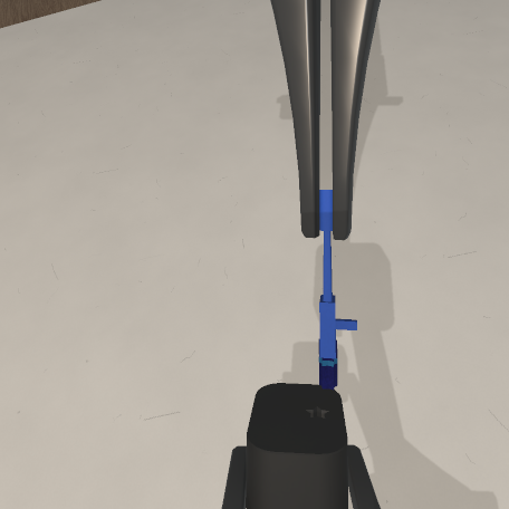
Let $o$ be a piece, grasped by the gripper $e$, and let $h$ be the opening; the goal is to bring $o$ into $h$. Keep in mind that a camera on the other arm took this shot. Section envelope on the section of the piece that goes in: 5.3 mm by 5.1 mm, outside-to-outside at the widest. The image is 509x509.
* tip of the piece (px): (328, 386)
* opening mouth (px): (317, 412)
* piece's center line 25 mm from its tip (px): (327, 294)
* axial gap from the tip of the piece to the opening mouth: 7 mm
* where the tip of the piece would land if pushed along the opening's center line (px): (328, 411)
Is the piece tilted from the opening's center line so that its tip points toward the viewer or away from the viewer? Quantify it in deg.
toward, 4 deg
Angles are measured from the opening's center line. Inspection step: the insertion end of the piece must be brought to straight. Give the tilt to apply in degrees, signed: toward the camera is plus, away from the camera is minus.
-4°
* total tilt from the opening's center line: 4 deg
